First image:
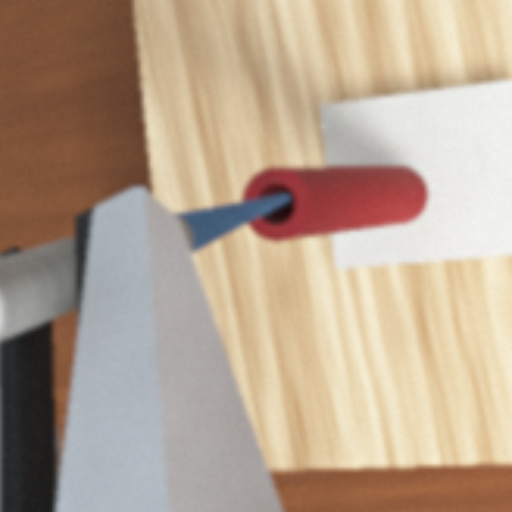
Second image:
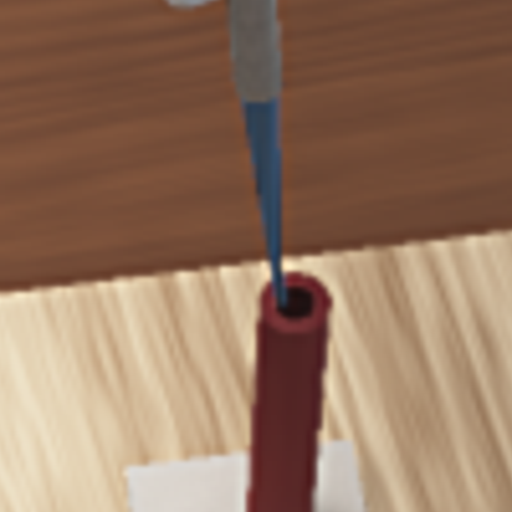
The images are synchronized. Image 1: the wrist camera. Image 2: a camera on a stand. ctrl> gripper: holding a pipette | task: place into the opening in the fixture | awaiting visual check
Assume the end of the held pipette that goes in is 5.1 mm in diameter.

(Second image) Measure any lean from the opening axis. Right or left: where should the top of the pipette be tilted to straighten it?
right

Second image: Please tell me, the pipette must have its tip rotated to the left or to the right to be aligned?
To the left.

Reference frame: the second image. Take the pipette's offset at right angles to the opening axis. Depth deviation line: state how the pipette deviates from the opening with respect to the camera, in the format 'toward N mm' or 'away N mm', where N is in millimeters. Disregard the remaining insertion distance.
toward 1.3 mm

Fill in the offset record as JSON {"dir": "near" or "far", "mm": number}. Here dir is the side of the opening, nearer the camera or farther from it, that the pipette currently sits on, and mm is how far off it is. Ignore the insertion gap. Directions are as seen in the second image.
{"dir": "near", "mm": 1.3}

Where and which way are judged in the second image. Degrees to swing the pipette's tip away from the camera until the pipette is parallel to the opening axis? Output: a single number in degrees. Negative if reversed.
3

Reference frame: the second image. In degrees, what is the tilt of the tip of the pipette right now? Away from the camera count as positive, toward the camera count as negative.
-3°

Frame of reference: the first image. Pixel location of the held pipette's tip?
(287, 197)

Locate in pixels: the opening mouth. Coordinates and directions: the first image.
(276, 204)

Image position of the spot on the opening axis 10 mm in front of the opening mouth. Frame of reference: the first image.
(248, 206)

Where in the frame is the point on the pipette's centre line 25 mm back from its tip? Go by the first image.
(230, 217)

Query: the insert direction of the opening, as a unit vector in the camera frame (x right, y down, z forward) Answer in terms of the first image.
[0.38, -0.08, 0.92]

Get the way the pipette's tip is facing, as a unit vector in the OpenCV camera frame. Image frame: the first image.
[0.30, -0.15, 0.94]

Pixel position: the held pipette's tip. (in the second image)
(279, 303)

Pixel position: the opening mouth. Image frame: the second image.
(295, 302)

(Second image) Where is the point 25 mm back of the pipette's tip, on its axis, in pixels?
(269, 191)

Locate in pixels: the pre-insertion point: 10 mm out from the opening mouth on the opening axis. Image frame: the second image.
(298, 262)

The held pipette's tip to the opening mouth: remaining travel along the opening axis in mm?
1.6 mm

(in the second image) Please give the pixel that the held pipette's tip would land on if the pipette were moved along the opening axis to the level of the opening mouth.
(279, 309)

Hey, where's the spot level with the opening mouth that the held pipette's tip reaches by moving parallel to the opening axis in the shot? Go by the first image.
(291, 197)

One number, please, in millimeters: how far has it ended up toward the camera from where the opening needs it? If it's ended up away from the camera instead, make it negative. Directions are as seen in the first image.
+2.3 mm

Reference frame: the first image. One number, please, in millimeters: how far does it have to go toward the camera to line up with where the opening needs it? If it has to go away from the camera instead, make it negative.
-2.3 mm

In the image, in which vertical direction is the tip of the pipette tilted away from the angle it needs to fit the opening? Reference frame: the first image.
Up

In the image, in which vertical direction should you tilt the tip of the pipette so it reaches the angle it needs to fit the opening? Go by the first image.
Down
